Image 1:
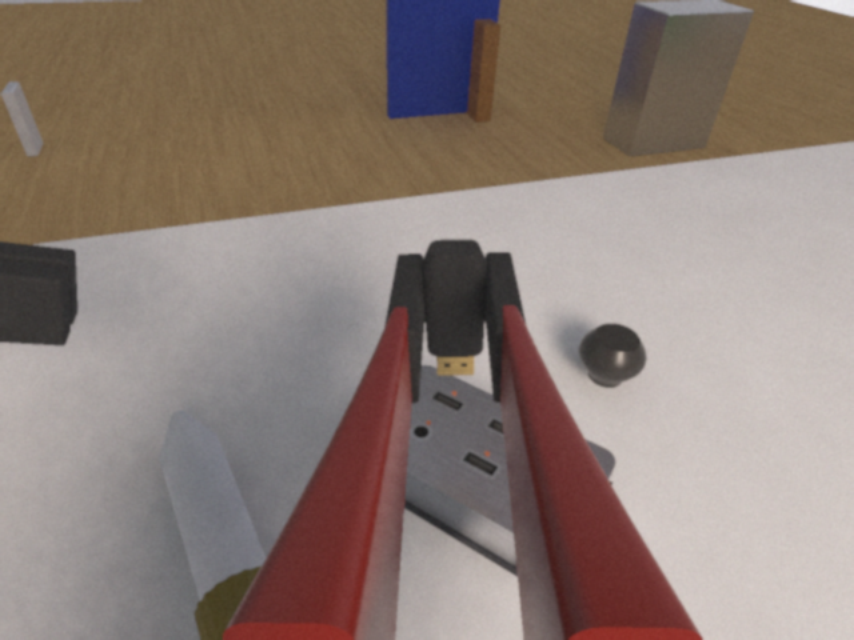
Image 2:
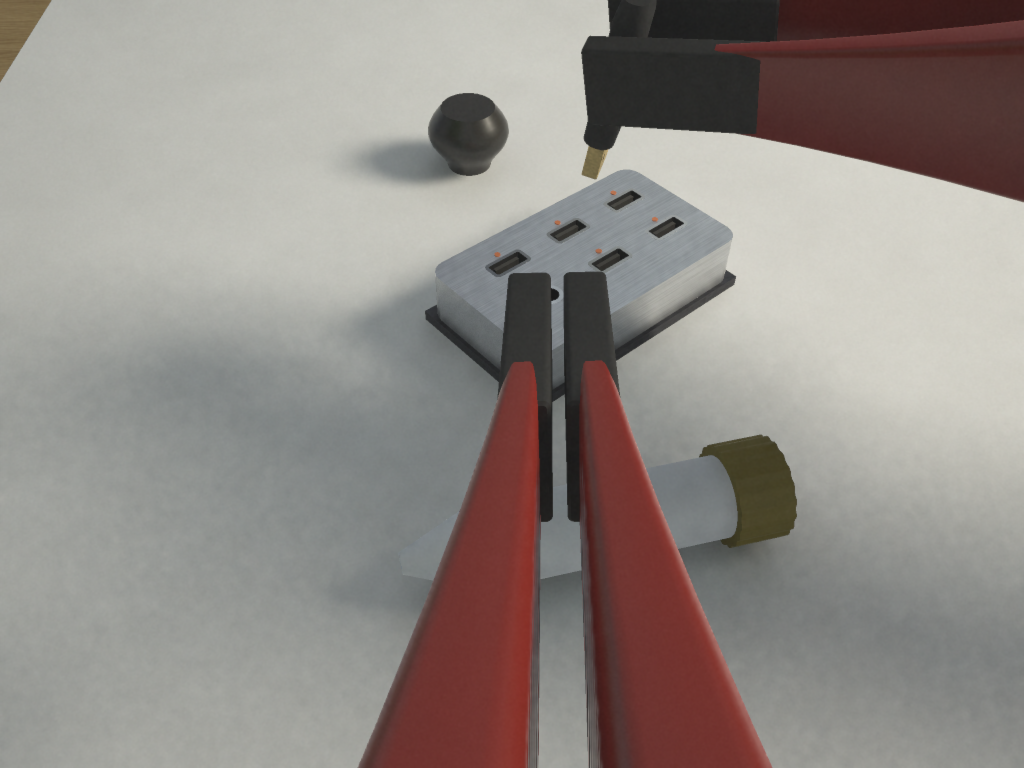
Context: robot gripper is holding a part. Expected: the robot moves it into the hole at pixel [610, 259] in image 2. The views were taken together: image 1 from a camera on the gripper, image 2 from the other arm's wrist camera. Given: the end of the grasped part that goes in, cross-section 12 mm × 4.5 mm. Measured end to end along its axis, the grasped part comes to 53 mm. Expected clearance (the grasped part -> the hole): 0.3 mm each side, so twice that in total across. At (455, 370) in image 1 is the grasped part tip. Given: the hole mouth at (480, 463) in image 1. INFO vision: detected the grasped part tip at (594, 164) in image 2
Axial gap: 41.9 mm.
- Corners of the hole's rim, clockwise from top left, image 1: (468, 451), (498, 466), (492, 476), (462, 460)
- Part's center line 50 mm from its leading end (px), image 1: (454, 257)
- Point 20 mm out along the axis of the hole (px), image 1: (485, 427)
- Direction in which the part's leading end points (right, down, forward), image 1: [0.04, 0.67, 0.74]
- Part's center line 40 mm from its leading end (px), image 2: (627, 40)
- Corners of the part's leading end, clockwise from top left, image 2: (592, 149), (607, 154), (596, 180), (580, 175)
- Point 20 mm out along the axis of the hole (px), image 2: (615, 208)
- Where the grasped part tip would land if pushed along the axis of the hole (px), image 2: (584, 279)
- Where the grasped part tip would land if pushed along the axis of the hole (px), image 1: (447, 450)

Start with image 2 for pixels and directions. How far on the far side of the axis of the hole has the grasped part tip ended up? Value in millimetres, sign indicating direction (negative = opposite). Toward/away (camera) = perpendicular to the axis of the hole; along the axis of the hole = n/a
-11

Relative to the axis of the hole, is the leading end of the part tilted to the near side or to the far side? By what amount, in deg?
Far side, 6.1°

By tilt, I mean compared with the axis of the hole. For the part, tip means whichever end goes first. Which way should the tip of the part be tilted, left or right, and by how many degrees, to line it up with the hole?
Right, 8.1 degrees

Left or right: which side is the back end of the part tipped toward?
Right

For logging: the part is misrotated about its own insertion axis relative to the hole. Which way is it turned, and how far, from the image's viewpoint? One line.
counterclockwise 31.7 degrees

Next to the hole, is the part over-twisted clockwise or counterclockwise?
counterclockwise

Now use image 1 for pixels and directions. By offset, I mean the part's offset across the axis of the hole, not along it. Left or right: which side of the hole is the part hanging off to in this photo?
left

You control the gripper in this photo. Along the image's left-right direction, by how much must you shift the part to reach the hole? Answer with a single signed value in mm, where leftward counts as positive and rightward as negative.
-13 mm
